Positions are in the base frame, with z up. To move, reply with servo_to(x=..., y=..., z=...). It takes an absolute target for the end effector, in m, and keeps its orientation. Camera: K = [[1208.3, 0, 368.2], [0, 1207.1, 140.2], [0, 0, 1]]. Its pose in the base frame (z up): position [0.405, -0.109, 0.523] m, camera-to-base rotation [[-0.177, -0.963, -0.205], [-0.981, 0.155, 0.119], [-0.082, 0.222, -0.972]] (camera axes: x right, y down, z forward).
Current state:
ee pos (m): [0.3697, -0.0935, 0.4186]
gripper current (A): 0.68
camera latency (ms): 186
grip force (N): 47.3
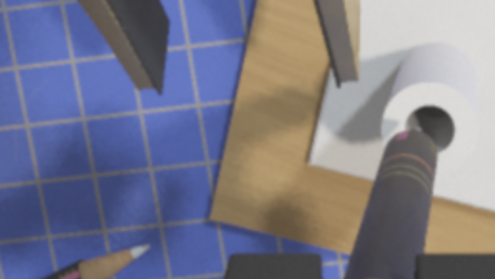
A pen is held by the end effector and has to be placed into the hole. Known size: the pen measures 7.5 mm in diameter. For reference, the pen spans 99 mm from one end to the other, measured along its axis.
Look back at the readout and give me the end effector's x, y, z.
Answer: [0.3697, -0.0935, 0.4186]
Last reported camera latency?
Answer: 186 ms
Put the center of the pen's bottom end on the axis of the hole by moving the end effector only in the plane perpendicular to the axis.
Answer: servo_to(x=0.3674, y=-0.0947, z=0.4186)
